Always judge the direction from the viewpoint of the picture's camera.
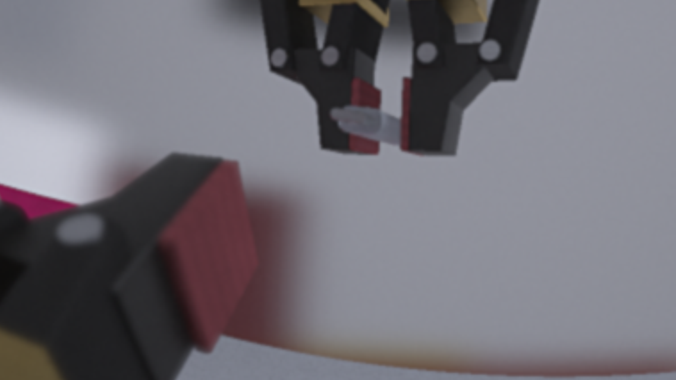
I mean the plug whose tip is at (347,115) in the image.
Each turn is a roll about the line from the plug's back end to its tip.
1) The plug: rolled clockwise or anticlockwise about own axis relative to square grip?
clockwise
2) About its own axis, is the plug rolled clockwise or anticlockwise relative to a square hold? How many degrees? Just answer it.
7 degrees clockwise
